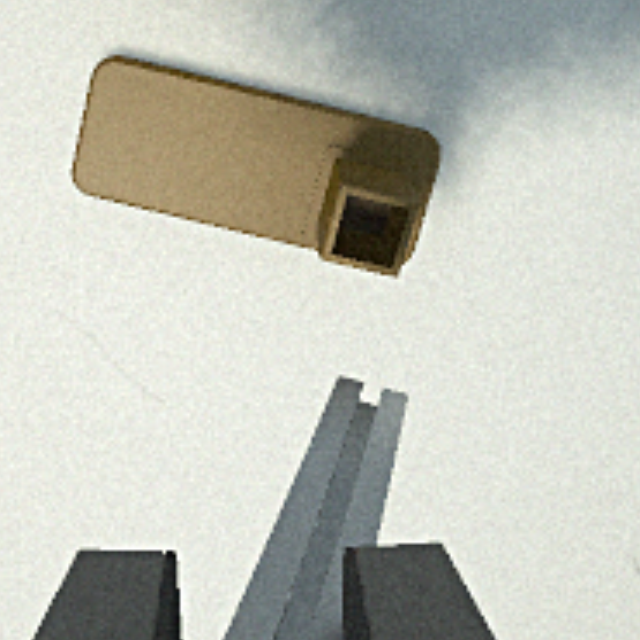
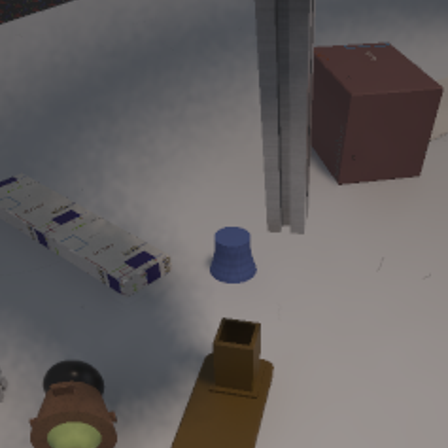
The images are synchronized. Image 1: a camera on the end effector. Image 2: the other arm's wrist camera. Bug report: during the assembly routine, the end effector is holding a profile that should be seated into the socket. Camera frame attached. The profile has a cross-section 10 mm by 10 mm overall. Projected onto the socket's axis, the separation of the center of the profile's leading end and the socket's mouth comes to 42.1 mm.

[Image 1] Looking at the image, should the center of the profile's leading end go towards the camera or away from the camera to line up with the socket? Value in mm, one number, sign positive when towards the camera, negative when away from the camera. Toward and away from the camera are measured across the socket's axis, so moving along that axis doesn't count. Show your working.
Image 1: leading end at [364, 417], socket at [370, 231]
Image 2: leading end at [288, 220], socket at [237, 332]
Let g be the gap along the axis, d the offset away from image 1's camera, and s the offset to the right in image 1
s ≈ -6.8 mm
In image 1 it looks 24.6 mm out along the axis: 0.29 g + 0.95 d + 0.06 s = 24.6
In image 2 it looks 29.9 mm out along the axis: 0.76 g + 0.15 d + 0.63 s = 29.9
Solving: g = 42.3 mm, d = 13.4 mm
=> 13.4

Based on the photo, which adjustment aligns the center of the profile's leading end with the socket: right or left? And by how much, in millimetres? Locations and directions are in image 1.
right, 6.8 mm

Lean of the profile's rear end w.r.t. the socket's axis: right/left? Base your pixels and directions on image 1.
left

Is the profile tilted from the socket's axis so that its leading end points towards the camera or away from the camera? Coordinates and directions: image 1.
away
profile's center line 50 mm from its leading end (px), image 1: [304, 602]
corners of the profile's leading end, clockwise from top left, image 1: [338, 375], [408, 394], [389, 458], [320, 439]
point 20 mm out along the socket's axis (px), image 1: [380, 268]
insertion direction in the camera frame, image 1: [0.03, -0.24, 0.97]
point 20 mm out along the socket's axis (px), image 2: [236, 282]
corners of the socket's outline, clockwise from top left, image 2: [225, 320], [256, 324], [249, 345], [217, 340]
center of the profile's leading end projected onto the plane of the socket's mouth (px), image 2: [279, 338]
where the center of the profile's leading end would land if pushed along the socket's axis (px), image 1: [347, 311]
